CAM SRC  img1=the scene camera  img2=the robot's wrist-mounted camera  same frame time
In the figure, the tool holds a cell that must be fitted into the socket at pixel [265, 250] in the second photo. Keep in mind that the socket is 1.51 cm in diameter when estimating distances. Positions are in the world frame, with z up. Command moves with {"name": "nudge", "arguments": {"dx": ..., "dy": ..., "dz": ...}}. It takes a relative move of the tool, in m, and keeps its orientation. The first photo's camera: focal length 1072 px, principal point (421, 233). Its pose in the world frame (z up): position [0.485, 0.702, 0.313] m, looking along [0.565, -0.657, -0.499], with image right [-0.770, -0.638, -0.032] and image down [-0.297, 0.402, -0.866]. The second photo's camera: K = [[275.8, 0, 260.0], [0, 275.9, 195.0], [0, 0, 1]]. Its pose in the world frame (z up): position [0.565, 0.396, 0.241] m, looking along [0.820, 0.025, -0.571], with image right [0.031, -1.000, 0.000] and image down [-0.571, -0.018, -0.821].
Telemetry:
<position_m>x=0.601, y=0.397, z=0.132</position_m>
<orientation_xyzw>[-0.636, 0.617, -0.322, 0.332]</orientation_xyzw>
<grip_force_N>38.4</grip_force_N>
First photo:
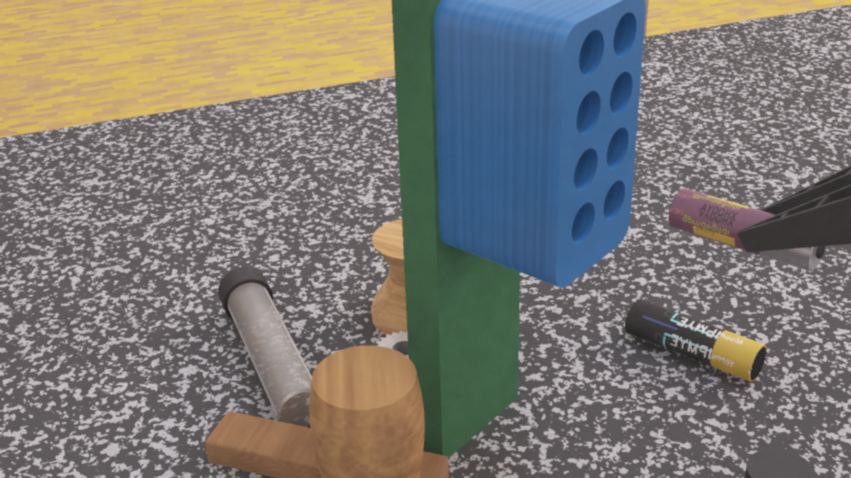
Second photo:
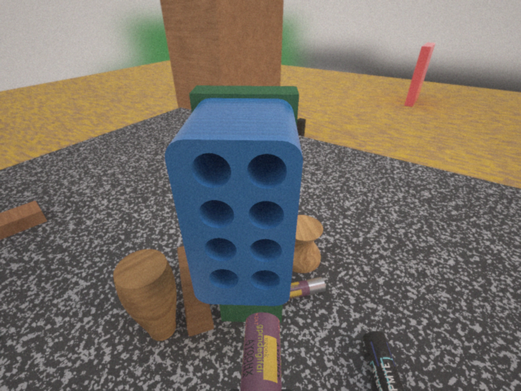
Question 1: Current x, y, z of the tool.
x=0.601, y=0.397, z=0.132
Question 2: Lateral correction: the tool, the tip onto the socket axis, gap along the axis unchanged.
{"name": "nudge", "arguments": {"dx": 0.000, "dy": -0.001, "dz": 0.016}}
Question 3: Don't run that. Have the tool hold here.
{"name": "nudge", "arguments": {"dx": 0.000, "dy": 0.000, "dz": 0.000}}
